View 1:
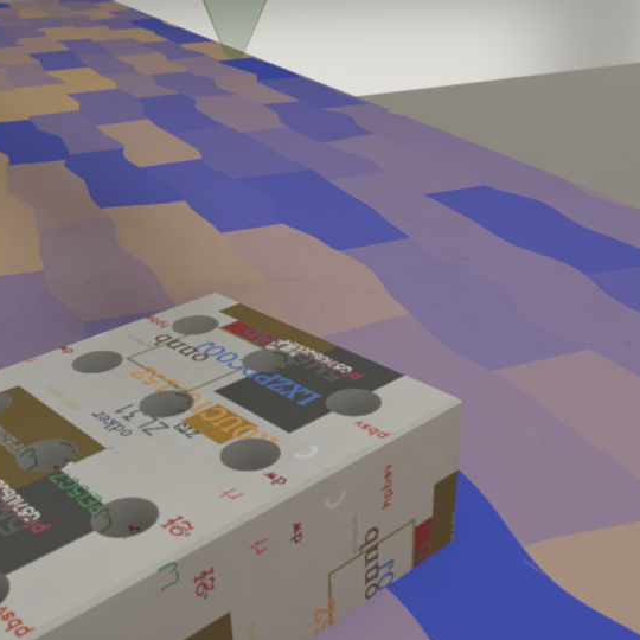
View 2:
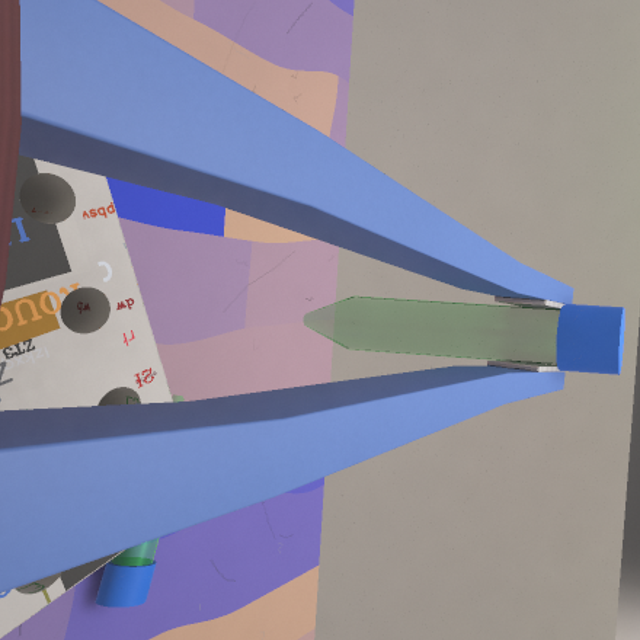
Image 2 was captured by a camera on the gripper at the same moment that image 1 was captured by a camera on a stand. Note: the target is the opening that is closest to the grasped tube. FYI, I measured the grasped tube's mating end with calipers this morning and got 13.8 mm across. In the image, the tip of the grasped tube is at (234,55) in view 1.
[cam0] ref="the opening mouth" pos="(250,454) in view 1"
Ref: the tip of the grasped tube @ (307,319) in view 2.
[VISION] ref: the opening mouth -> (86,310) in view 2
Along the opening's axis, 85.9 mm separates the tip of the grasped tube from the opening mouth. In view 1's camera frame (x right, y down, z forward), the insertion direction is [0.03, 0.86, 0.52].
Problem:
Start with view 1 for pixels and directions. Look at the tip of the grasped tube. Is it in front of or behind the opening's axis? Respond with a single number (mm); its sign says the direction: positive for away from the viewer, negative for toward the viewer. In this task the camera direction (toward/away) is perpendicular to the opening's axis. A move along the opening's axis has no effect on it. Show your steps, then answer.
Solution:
View 1: tip at (234,55), opening at (250,454)
View 2: tip at (307,319), opening at (86,310)
Let g be the gap along the axis, d the offset away from view 1's camera, and s the offset to the right in view 1
s ≈ 2.9 mm
In view 1 it looks 75.4 mm out along the axis: 0.84 g + 0.54 d = 75.4
In view 2 it looks 44.2 mm out along the axis: 0.57 g - 0.81 d + 0.14 s = 44.2
Solving: g = 85.7 mm, d = 6.3 mm
=> +6.3
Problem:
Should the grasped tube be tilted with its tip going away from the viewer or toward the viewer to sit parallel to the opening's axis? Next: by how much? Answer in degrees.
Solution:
Toward, 10°
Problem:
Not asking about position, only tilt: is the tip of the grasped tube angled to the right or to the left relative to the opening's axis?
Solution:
Left
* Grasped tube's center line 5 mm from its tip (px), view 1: (234,27)
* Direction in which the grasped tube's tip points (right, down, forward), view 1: [-0.05, 0.75, 0.65]
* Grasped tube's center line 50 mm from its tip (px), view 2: (496,332)
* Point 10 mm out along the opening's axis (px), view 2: (110,313)
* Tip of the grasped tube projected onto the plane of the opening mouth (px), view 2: (70,295)
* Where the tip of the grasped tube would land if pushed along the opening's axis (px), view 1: (261,440)
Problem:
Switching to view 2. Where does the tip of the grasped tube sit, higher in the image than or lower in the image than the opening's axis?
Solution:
Higher
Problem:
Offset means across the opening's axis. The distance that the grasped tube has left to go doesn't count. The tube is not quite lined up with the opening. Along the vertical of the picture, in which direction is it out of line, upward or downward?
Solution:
Upward
